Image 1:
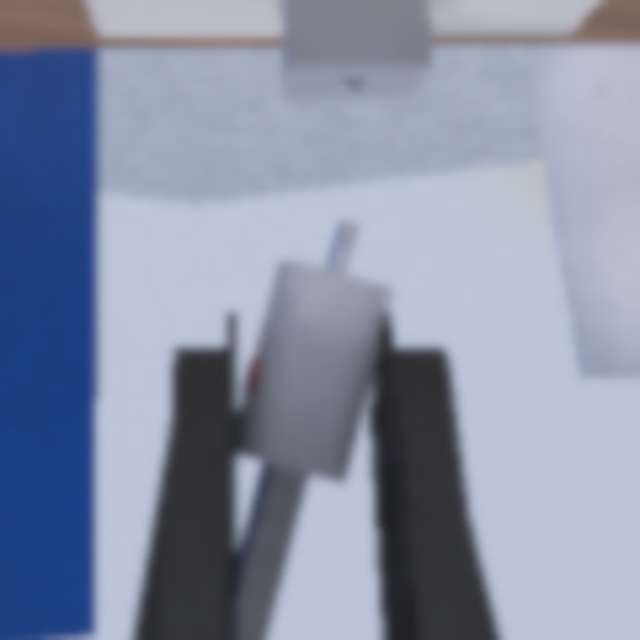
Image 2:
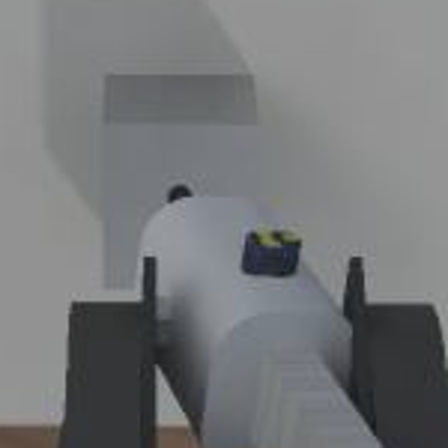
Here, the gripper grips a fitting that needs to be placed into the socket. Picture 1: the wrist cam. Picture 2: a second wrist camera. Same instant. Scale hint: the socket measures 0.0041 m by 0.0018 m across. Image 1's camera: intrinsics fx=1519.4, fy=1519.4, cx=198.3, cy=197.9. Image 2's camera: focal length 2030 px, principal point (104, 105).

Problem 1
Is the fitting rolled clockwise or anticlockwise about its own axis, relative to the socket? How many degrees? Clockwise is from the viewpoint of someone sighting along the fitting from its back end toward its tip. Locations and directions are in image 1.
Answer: clockwise, 8 deg

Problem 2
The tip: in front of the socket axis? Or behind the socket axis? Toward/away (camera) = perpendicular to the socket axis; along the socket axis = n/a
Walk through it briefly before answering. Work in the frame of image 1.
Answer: Image 1: tip at (348, 223), socket at (352, 83)
Image 2: tip at (185, 243), socket at (179, 208)
Let g be the gap along the axis, d the offset away from image 1's camera, and s the offset to the right in image 1
s ≈ -0.6 mm
In image 1 it looks 12.9 mm out along the axis: 0.98 g + 0.21 d = 12.9
In image 2 it looks 2.6 mm out along the axis: 0.43 g - 0.9 d + 0.05 s = 2.6
Solving: g = 12.5 mm, d = 3.1 mm
So: behind

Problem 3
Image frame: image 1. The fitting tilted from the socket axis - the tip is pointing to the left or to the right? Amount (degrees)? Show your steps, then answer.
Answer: Tip at (348, 223)
30 mm back along its center line: (265, 543)
If it were straight, that would be at (354, 556)
The difference has a component of 88.3 px to the left
At about 11.16 px/mm, that's 88.3 / 11.16 = 7.9 mm
Its back end leans asin(7.9 / 30) = 15° that way, so its tip points to the right
So: right, 15 deg

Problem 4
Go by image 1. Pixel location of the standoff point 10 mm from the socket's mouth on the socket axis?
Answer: (354, 192)

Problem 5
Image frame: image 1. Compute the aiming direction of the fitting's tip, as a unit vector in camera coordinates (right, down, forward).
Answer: [0.26, -0.96, 0.11]

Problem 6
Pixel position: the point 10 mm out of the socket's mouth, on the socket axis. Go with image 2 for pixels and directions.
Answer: (180, 265)

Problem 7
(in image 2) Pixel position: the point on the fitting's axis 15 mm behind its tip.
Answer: (245, 337)

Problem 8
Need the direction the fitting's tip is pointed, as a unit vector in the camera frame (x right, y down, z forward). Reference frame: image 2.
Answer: [-0.24, -0.36, 0.90]

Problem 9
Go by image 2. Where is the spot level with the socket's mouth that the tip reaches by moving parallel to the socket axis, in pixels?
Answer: (184, 172)

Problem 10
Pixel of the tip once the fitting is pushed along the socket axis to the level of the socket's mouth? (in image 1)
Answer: (346, 90)

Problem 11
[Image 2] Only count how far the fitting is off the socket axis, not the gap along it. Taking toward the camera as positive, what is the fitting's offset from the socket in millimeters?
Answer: 3.1 mm

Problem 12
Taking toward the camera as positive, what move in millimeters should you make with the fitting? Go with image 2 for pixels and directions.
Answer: -3.1 mm
